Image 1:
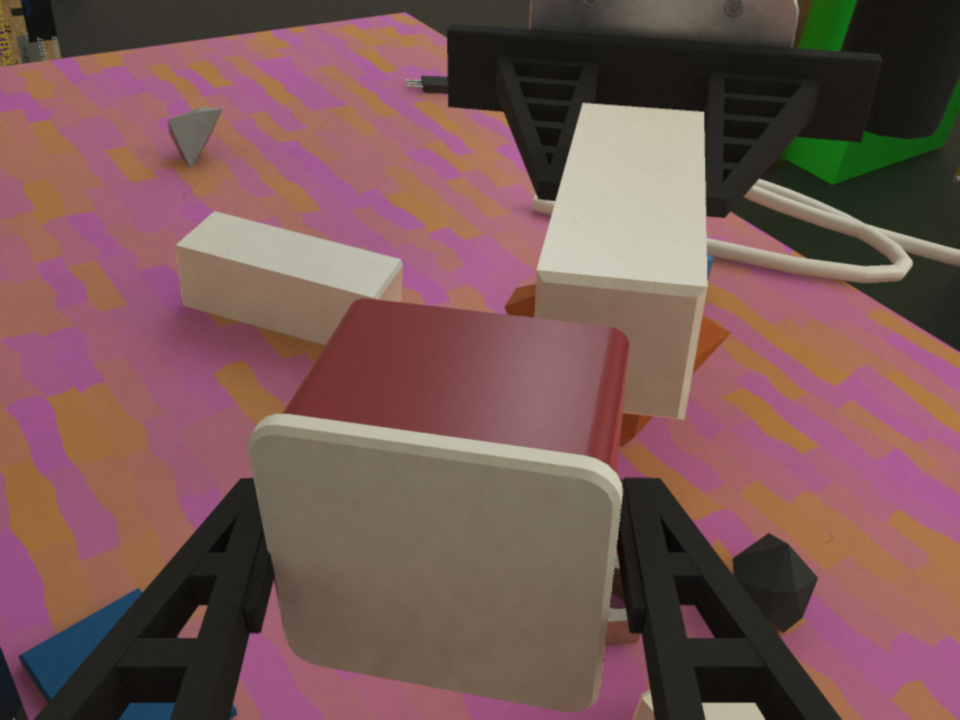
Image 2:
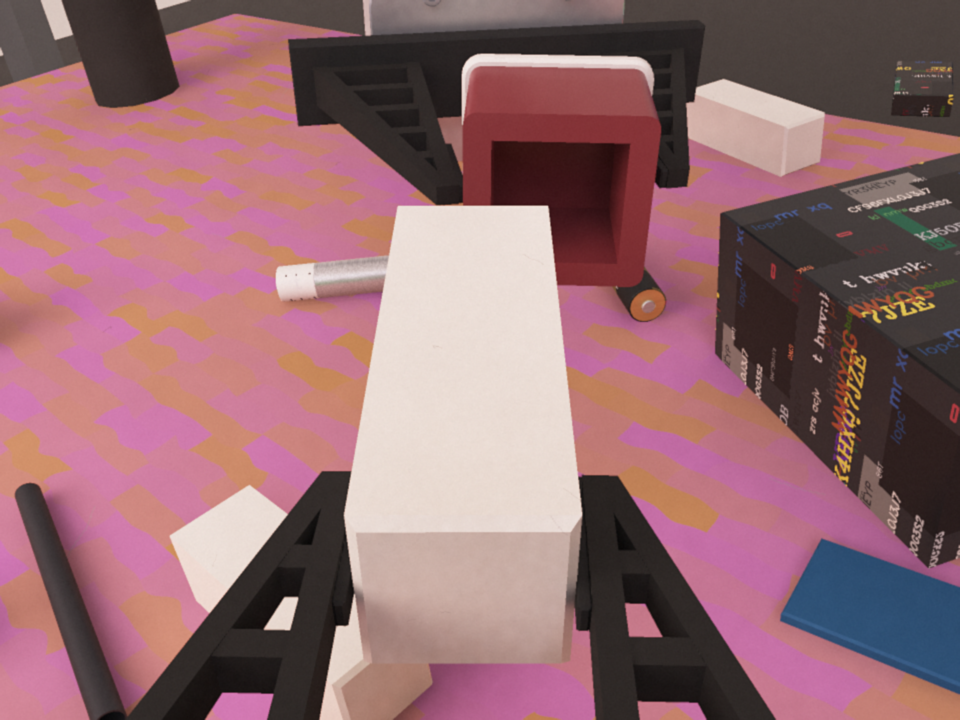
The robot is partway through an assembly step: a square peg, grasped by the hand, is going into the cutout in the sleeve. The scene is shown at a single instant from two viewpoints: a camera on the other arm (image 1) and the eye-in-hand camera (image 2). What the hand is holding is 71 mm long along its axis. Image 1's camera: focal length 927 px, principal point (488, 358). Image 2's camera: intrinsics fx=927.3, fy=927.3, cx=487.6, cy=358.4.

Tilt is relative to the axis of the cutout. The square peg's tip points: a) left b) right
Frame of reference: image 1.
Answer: b
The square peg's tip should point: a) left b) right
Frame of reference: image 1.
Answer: a
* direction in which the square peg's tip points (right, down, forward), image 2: [0.00, -0.59, 0.81]
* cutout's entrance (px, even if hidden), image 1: (485, 424)
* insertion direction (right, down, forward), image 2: [0.03, -0.59, 0.81]
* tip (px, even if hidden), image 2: (473, 267)
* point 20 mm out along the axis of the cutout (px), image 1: (514, 340)
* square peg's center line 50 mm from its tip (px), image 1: (631, 204)
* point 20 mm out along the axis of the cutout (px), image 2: (560, 258)
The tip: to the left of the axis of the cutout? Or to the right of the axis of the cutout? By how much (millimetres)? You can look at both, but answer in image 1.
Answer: right, 14.6 mm
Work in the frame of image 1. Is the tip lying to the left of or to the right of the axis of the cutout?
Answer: right
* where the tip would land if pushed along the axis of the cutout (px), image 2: (479, 208)
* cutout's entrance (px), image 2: (557, 204)
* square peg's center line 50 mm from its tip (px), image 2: (468, 470)
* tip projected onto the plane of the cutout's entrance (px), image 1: (595, 446)
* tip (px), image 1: (612, 352)
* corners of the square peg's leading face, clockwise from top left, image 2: (406, 209), (539, 209), (536, 320), (413, 320)
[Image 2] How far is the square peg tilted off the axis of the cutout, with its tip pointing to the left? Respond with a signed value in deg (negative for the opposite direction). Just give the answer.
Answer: 2
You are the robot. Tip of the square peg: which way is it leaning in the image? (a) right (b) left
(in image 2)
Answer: b
